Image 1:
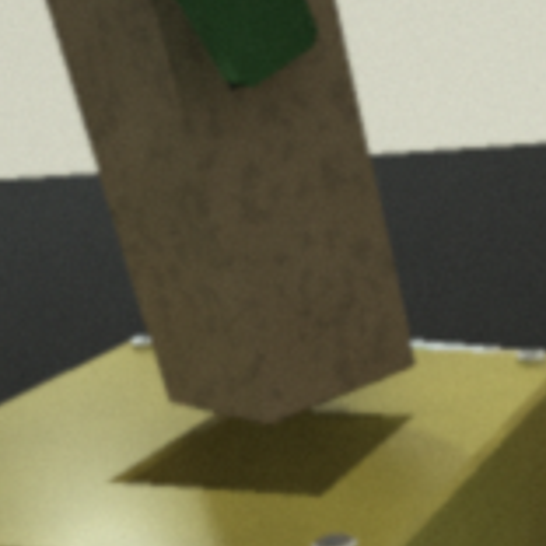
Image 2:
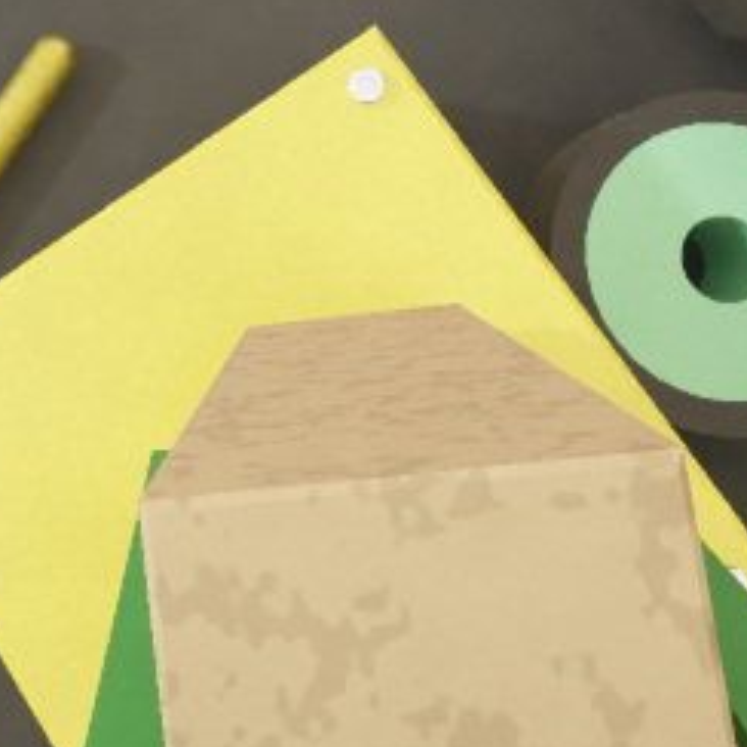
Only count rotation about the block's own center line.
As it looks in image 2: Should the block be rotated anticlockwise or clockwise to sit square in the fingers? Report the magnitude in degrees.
Clockwise, 4°
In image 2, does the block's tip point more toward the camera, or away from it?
Away
